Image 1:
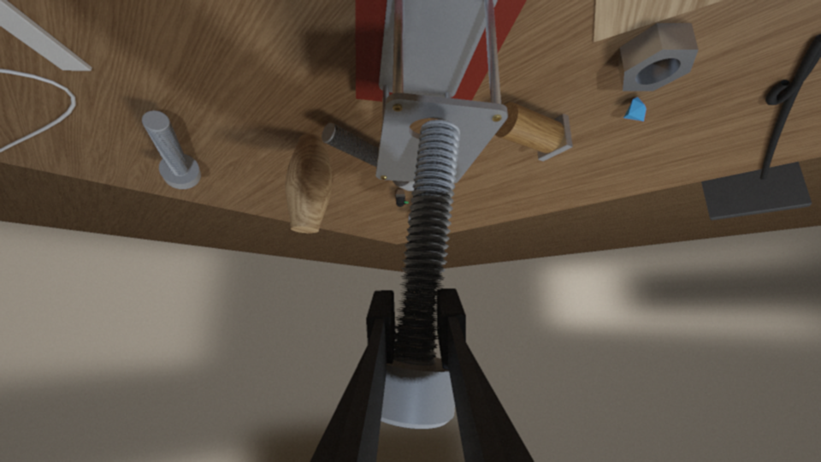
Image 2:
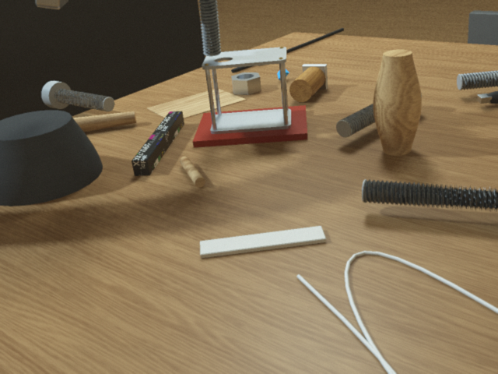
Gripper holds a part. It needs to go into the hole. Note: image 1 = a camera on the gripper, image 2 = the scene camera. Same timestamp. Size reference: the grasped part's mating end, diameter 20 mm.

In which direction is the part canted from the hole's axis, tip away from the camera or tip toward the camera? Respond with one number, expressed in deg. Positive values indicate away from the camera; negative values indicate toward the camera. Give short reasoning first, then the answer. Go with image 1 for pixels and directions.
If it were straight, the part would be seen about 58° from end-on
It's seen about 60° from end-on
Its rear end leans 60 - 58 = 2° away from the camera, so its tip points toward the camera
So: -2
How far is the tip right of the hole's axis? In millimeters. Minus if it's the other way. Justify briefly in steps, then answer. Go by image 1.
Tip at (440,130), hole at (428,129)
Gap along the axis ≈ 7.2 mm
Pushed straight in, it lands at (440,117)
Its miss has a component of 12.2 px right
Scale that way ≈ 1.97 px/mm
Offset = 12.2 / 1.97 = 6.2 mm
So: 6.2
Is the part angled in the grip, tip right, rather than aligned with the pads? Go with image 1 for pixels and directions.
Yes
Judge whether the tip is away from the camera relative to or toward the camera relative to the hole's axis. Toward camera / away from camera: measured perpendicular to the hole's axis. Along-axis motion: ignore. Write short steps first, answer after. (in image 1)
Image 1: tip at (440,130), hole at (428,129)
Image 2: tip at (212,53), hole at (223,59)
Let g be the gap along the axis, d the offset away from image 1's camera, and s the offset to the right in image 1
s ≈ 6.2 mm
In image 1 it looks 0.2 mm out along the axis: 0.85 g + 0.53 d - 0.01 s = 0.2
In image 2 it looks -11.6 mm across the axis (right is positive): 0.99 d - 0.11 s = -11.6
Solving: g = 7.2 mm, d = -11.0 mm
So: Toward
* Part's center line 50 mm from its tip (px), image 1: (428,229)
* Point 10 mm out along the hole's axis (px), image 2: (222,50)
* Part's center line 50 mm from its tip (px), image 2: (208,8)
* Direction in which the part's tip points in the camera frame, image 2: [0.05, 0.84, 0.54]
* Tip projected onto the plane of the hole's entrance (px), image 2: (213,59)
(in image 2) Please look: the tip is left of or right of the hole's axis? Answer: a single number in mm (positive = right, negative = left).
-11.5
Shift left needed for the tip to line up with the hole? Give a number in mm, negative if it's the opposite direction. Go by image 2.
-11.5
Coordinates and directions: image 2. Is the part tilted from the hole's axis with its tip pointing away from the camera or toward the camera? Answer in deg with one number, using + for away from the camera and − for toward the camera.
7
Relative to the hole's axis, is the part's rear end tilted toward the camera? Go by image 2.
Yes
